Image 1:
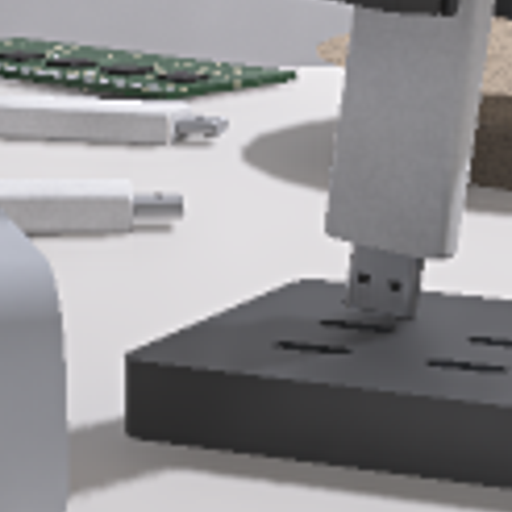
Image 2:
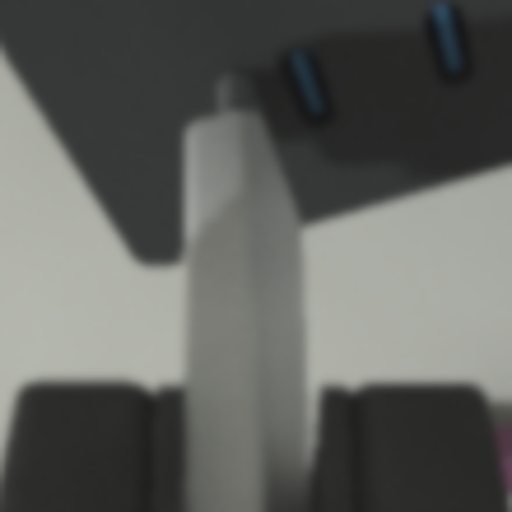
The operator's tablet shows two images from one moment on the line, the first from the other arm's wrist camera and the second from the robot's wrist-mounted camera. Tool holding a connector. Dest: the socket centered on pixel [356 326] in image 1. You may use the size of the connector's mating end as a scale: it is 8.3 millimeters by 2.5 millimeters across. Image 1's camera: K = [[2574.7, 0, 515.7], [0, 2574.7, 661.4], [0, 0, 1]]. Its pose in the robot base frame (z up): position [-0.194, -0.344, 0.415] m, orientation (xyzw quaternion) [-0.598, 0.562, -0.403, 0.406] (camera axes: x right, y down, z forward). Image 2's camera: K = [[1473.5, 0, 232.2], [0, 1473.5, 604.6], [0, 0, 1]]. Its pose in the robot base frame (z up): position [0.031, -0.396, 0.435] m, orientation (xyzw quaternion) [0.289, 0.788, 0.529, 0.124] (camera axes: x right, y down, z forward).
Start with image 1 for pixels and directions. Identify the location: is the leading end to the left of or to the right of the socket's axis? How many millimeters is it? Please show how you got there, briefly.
Leading end at (379, 311), socket at (356, 326)
Gap along the axis ≈ 0.6 mm
Pushed straight in, it lands at (379, 317)
Its miss has a component of 22.9 px to the right
Scale that way ≈ 9.51 px/mm
Offset = 22.9 / 9.51 = 2.4 mm
So: 2.4 mm right
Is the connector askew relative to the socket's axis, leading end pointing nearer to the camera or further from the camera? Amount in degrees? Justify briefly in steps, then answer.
If it were straight, the connector would be seen about 77° from end-on
It's seen about 79° from end-on
Its rear end leans 79 - 77 = 2° further from the camera, so its leading end points nearer to the camera
So: 2° nearer
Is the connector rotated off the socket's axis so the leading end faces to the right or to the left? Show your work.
Leading end at (379, 311)
20 mm back along its center line: (406, 122)
If it were straight, that would be at (381, 121)
The difference has a component of 25.5 px to the right
At about 9.67 px/mm, that's 25.5 / 9.67 = 2.6 mm
Its rear end leans asin(2.6 / 20) = 7° that way, so its leading end points to the left
So: Left
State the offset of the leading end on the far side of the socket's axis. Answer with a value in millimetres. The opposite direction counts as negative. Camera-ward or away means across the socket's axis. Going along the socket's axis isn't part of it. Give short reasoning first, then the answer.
Image 1: leading end at (379, 311), socket at (356, 326)
Image 2: leading end at (246, 112), socket at (309, 91)
Let g be the gap along the axis, d the offset away from image 1's camera, and s the offset to the right in image 1
s ≈ 2.4 mm
In image 1 it looks 1.6 mm out along the axis: 0.97 g + 0.22 d = 1.6
In image 2 it looks -5.0 mm across the axis (right is positive): -0.85 d - 0.53 s = -5.0
Solving: g = 0.7 mm, d = 4.4 mm
So: 4.4
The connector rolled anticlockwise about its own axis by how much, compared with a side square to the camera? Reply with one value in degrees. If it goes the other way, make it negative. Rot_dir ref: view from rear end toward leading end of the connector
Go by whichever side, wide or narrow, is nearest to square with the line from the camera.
-23
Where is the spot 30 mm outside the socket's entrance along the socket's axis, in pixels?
(358, 33)
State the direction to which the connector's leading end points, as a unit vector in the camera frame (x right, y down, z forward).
[-0.16, 0.94, 0.31]
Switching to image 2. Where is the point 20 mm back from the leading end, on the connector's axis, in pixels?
(248, 315)
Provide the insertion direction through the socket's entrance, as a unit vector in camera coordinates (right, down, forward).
[-0.11, -0.91, 0.41]
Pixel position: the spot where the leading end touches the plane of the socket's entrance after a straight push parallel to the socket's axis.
(245, 106)
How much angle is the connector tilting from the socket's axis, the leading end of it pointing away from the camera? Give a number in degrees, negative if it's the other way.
5
